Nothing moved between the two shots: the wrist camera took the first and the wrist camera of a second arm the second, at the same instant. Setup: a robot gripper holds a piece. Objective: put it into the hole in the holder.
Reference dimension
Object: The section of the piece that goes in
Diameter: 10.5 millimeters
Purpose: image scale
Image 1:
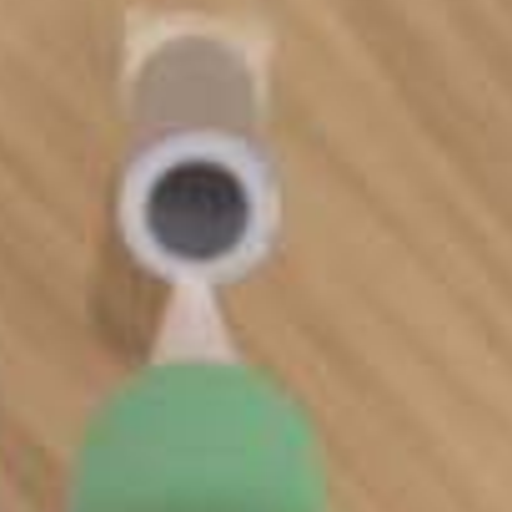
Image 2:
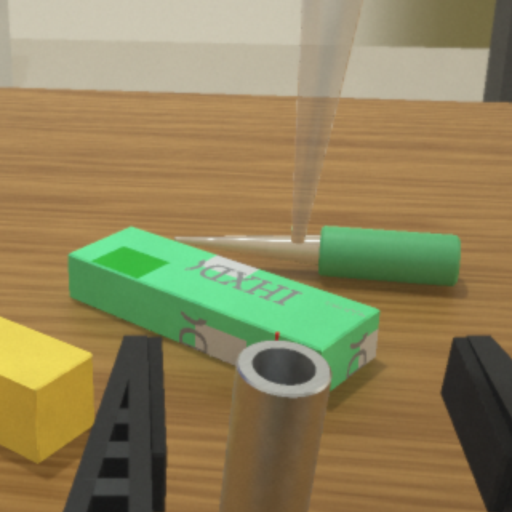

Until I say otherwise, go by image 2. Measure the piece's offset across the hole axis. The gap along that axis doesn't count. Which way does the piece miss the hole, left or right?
left
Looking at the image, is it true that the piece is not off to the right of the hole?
Yes
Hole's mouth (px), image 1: x=197, y=210
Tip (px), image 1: x=191, y=273
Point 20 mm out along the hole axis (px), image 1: x=198, y=263
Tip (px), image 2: x=297, y=241
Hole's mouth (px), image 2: x=284, y=366
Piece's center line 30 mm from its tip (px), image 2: x=323, y=61
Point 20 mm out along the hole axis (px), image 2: x=298, y=266
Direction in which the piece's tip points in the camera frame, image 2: [-0.04, 0.88, 0.48]
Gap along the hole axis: 24.7 mm
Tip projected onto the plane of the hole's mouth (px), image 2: x=279, y=366
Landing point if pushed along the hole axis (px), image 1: x=190, y=207
